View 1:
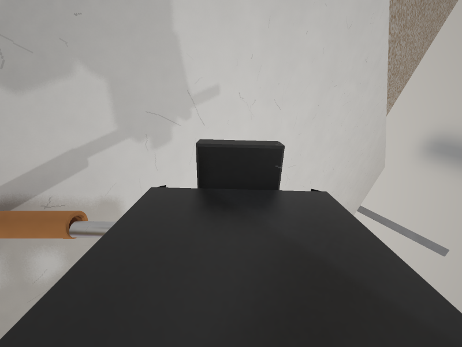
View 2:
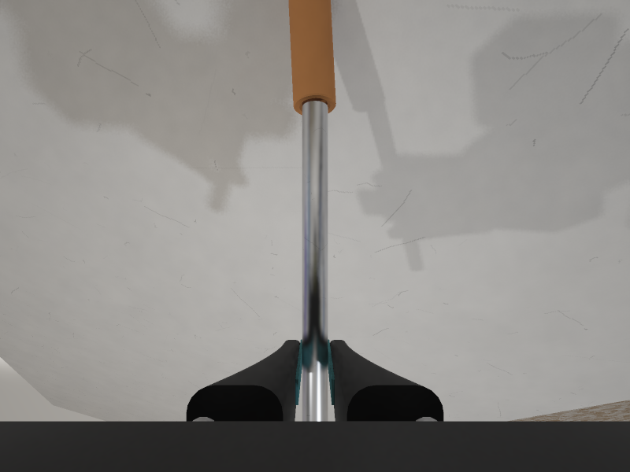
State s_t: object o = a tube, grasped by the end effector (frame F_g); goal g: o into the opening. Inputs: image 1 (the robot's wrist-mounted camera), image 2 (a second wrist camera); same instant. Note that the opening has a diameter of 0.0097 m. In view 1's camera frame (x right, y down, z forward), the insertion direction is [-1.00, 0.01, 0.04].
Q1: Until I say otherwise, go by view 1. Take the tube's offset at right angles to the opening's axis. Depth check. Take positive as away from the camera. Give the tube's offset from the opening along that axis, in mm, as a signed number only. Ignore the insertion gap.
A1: -3.4
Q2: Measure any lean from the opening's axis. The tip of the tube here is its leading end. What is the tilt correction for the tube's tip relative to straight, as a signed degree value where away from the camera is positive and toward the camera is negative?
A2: +3.0°
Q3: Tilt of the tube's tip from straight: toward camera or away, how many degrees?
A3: Toward, 3.0°
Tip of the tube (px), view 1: (76, 229)
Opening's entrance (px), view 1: (77, 224)
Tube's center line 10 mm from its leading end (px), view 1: (93, 229)
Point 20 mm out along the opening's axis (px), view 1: (110, 224)
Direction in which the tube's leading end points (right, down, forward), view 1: [-1.00, -0.03, -0.01]
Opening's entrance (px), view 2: (314, 106)
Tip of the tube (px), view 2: (315, 107)
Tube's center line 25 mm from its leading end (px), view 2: (315, 177)
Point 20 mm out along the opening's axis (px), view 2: (317, 159)
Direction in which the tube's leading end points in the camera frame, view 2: [0.00, -1.00, 0.00]
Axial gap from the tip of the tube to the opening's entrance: 2.6 mm
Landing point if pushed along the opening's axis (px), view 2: (314, 100)
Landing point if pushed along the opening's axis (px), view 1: (71, 228)
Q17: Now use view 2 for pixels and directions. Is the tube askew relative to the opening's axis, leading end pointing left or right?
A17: Right
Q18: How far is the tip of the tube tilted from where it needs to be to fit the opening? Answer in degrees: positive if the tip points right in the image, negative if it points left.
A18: +2.8°
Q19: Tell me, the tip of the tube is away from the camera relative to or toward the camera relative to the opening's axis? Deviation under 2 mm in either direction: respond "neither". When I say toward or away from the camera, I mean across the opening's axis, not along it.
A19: Toward
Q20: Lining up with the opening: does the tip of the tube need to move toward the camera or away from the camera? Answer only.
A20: Away
